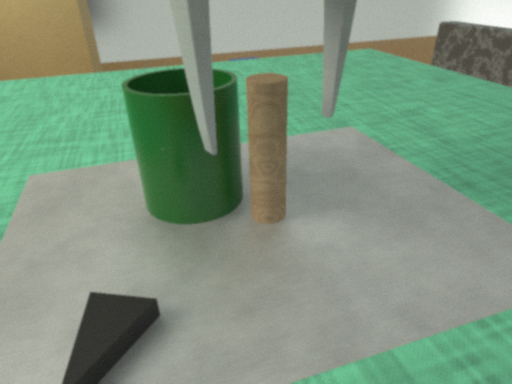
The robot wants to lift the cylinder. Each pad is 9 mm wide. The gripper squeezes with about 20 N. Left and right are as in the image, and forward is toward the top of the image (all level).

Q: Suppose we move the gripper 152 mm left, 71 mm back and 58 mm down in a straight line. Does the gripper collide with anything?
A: Yes.
